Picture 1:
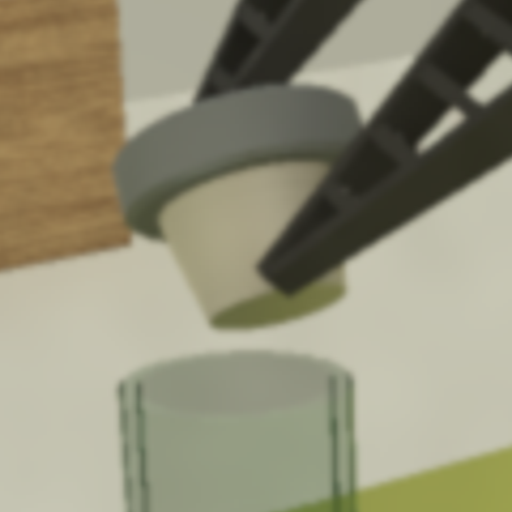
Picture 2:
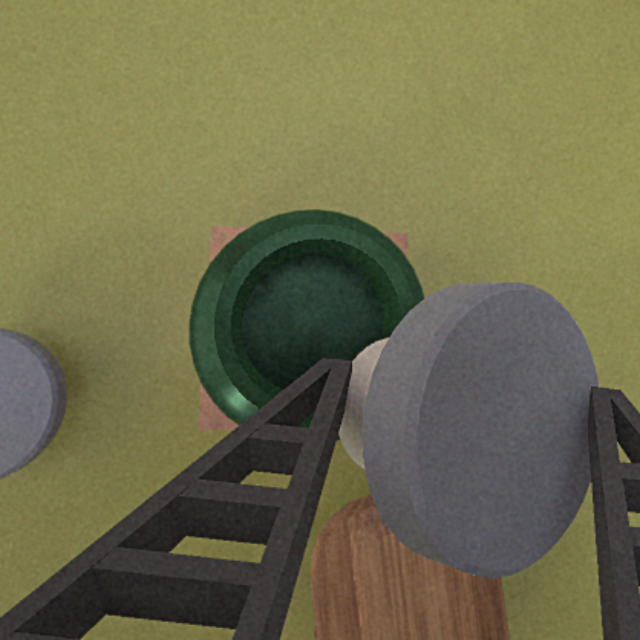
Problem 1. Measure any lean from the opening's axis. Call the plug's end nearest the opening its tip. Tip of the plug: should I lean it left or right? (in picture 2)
Right.

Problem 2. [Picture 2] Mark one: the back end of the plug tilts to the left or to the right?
right

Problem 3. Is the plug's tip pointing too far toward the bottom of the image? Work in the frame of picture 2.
No

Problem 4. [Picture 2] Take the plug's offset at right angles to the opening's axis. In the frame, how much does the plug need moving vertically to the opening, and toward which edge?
12.5 mm, toward the top edge

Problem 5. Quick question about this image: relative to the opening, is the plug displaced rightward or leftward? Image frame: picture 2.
It's displaced rightward.
